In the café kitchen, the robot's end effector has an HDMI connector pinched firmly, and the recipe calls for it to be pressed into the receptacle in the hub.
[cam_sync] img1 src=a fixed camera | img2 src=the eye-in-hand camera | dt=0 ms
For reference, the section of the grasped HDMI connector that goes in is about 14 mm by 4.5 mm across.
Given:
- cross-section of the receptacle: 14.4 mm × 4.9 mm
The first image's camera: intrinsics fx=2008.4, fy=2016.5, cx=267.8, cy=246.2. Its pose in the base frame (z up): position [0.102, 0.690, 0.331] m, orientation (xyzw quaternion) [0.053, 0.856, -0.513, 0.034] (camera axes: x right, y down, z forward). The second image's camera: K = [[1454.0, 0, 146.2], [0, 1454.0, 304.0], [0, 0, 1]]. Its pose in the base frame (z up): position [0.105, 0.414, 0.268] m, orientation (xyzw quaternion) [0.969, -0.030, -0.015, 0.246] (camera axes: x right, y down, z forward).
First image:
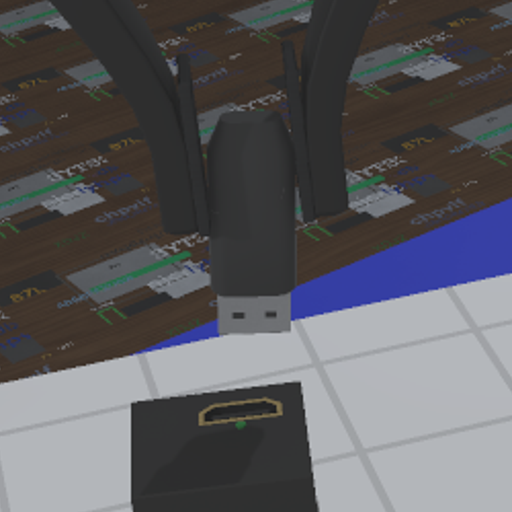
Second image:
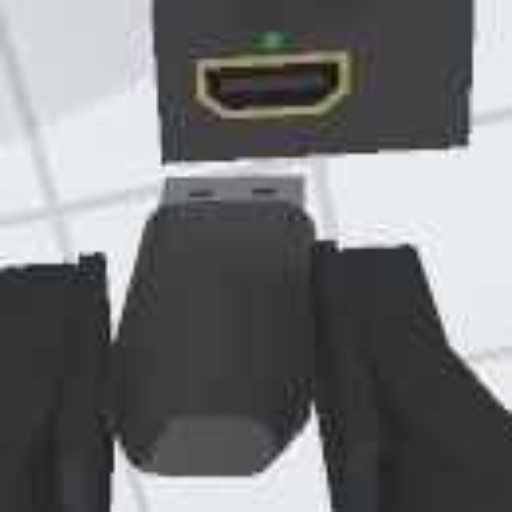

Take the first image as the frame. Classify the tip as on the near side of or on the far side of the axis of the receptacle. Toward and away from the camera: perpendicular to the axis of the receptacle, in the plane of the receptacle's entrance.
far side
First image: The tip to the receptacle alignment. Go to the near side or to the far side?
near side
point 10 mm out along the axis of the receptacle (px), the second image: x=278, y=120
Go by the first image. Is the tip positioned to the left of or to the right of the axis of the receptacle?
right
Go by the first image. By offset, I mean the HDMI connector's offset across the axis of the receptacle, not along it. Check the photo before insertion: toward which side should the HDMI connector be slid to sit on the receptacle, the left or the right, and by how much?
The left, 5.0 mm
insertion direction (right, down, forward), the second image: [0.01, -0.48, 0.88]
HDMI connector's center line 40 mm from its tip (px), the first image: x=251, y=140
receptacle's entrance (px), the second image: x=272, y=86
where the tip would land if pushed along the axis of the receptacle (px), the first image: x=262, y=391
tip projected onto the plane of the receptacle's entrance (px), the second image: x=230, y=141
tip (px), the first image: x=254, y=328
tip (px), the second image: x=235, y=195
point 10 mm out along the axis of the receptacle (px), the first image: x=233, y=367
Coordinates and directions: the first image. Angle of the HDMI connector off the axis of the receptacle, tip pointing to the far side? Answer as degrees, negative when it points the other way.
0
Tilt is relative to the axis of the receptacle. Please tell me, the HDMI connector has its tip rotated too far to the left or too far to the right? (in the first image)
Too far to the left.
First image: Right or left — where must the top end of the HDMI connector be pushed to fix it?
It must be pushed to the left.
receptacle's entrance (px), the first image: x=240, y=410
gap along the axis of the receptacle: 14.4 mm
